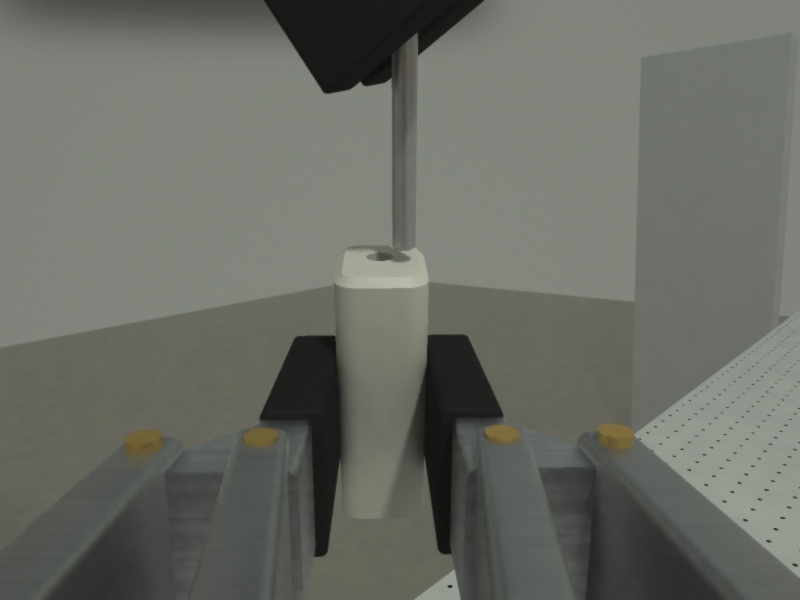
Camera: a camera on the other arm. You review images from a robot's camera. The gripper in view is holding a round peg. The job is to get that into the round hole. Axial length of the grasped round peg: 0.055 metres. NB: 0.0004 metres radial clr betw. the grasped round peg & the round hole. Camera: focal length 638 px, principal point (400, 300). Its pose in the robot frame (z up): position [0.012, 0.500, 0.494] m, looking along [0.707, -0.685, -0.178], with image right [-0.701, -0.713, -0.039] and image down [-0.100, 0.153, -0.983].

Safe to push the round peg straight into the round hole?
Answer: No. Move the round peg 0.0046 m left and 0.0026 m to the far side. Then slide it straight in.
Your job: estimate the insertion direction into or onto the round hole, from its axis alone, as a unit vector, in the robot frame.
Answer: [0.18, -0.12, -0.98]
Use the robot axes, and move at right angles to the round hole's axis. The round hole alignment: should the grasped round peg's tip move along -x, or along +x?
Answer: +x
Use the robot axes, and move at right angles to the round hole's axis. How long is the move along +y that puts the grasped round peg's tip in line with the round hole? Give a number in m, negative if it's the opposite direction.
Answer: +0.0016
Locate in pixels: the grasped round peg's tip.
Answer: (403, 248)
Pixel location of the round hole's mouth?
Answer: (379, 256)
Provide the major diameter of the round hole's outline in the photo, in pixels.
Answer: 27
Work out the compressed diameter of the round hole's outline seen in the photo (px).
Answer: 8
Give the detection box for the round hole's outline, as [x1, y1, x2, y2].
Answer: [366, 252, 393, 261]
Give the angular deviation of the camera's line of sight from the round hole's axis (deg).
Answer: 72
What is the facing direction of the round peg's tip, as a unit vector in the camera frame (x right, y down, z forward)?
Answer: [0.00, 0.92, 0.40]
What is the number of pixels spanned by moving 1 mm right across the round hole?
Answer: 5.2
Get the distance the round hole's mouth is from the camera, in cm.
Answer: 12.4 cm
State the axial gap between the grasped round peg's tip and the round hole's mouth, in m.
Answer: 0.0025
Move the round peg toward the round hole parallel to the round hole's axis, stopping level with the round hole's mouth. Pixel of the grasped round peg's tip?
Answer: (403, 261)
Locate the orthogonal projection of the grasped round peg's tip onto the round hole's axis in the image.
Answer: (379, 244)
